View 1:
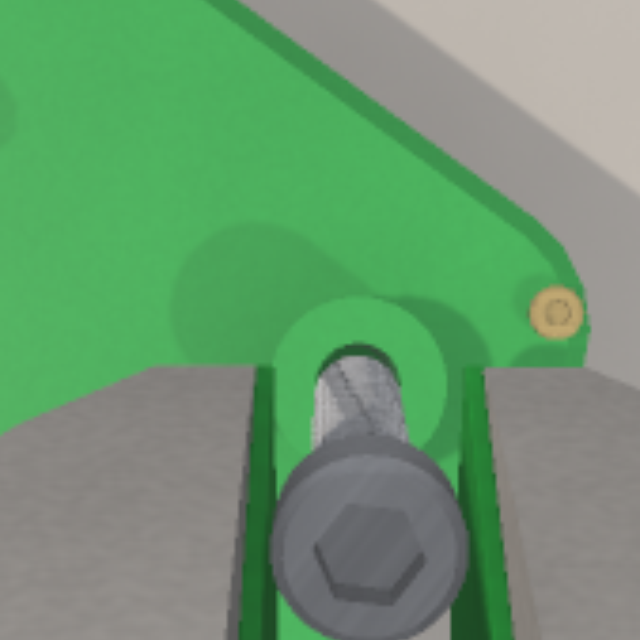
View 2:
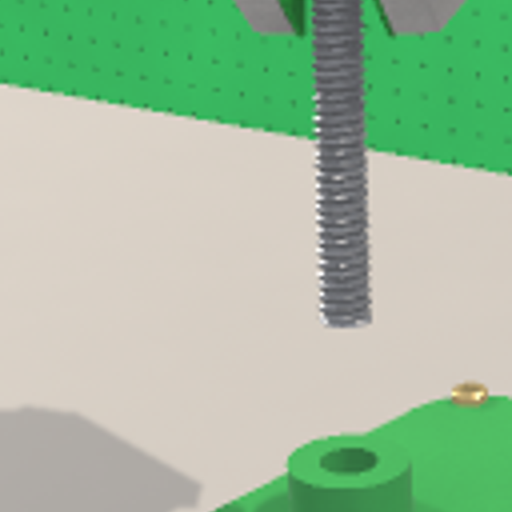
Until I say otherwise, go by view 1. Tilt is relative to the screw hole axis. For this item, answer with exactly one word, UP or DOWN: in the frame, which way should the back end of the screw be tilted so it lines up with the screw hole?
UP
